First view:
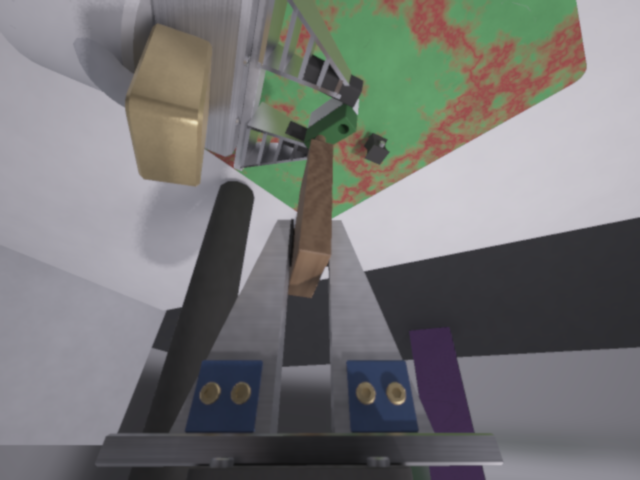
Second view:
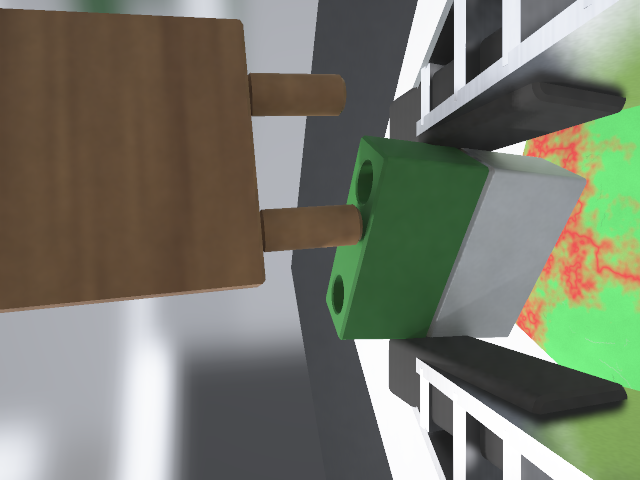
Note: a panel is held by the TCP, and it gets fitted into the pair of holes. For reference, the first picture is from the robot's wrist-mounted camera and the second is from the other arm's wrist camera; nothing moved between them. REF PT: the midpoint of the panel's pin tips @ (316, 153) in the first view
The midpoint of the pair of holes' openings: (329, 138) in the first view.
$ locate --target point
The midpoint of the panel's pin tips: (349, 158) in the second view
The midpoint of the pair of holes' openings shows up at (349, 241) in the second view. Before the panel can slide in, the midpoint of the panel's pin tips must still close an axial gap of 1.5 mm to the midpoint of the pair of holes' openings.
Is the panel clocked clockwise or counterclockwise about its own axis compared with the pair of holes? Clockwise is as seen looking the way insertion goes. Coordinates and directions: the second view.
counterclockwise
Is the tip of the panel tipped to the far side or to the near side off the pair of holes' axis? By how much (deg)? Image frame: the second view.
1 degree to the near side
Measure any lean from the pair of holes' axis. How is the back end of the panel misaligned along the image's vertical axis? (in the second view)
Tilted down
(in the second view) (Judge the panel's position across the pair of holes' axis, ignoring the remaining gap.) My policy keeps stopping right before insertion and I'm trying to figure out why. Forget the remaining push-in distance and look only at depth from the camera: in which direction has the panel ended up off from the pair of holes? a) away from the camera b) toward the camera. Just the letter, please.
b
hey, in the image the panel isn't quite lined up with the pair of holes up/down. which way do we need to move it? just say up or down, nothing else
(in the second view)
down
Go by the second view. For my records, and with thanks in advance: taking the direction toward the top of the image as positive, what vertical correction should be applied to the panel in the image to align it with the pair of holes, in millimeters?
-12.0 mm
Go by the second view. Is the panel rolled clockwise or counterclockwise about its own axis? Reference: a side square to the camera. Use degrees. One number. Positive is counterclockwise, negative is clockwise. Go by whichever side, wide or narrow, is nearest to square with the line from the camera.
20
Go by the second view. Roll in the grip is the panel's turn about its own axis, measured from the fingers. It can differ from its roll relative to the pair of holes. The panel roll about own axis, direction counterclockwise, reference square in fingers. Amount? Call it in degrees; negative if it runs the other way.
-12
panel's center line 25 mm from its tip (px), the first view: (314, 181)
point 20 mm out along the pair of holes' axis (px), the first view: (324, 162)
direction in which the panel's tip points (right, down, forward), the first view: [0.04, -0.77, 0.64]
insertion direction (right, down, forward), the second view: [0.97, 0.05, 0.26]
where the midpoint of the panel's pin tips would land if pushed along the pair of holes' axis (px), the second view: (359, 159)
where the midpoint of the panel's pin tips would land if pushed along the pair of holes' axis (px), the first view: (317, 151)
